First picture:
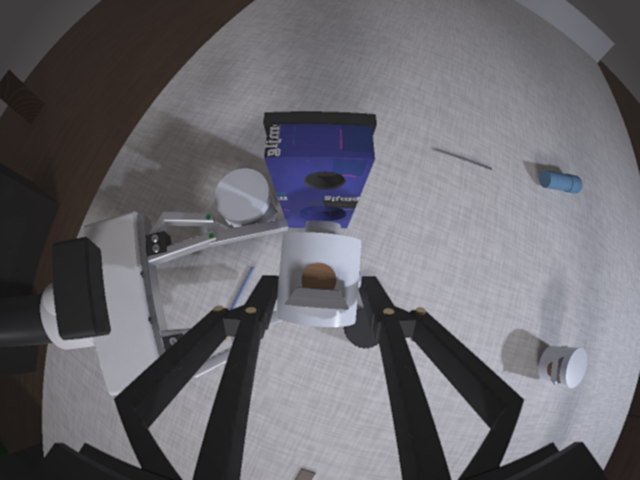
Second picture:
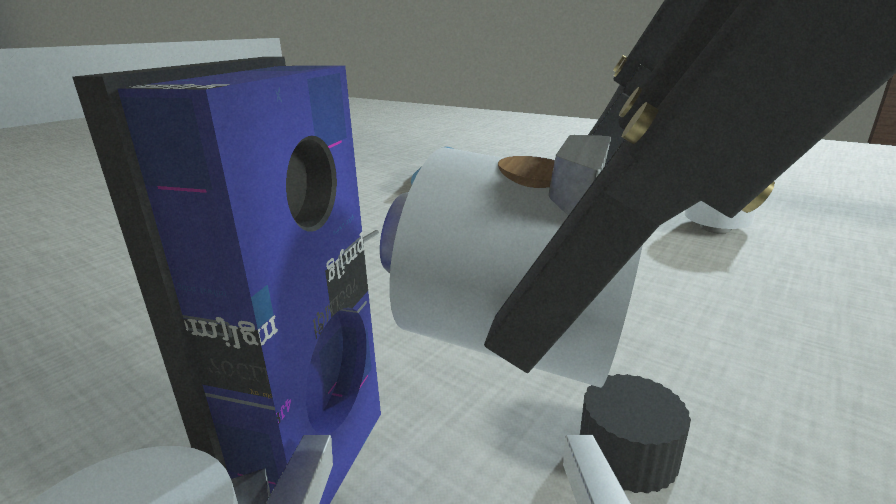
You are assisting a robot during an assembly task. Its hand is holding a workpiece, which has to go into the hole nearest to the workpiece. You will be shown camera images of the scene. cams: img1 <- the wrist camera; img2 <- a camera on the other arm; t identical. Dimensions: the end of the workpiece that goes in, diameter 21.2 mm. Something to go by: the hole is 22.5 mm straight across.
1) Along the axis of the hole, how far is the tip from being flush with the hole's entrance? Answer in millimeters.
23 mm
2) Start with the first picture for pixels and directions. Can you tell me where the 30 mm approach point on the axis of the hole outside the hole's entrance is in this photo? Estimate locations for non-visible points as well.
(324,231)
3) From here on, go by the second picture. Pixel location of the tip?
(397,232)
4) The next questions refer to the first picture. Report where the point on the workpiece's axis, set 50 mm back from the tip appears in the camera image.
(316,309)
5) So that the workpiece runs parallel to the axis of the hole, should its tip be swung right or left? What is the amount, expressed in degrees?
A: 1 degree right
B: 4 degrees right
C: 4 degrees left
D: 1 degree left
C
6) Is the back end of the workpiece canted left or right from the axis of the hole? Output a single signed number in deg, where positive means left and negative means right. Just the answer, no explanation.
+4
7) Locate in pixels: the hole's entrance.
(324,181)
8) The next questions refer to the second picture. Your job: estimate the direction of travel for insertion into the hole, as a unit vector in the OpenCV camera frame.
[-0.96, -0.10, 0.26]
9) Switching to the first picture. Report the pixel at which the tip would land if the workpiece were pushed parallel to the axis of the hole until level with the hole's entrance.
(323,189)
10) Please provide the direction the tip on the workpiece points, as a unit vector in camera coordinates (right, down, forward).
[0.08, -0.99, 0.12]
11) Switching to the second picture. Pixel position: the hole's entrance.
(313,184)
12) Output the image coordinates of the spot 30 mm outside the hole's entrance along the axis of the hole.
(424,191)
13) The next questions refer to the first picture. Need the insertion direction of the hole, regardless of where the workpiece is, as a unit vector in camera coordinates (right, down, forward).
[0.01, -0.97, 0.23]
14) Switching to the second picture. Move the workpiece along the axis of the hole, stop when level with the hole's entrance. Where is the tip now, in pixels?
(318,225)
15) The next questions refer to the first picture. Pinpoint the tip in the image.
(323,224)
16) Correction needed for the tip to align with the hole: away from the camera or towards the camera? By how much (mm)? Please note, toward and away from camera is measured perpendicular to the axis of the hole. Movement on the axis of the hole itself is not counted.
towards, 11 mm
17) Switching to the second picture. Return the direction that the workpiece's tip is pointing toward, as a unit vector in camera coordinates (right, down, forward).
[-0.94, -0.22, 0.27]
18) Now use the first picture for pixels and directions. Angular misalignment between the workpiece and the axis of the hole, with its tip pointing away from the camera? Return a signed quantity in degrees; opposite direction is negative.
-6
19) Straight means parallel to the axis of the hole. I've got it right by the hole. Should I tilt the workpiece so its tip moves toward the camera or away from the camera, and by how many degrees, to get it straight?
Tip away from the camera, 6°
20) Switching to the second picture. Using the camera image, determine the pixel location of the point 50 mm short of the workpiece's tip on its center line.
(598,279)
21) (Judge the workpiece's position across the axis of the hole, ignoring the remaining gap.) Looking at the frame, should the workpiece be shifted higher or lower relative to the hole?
Higher
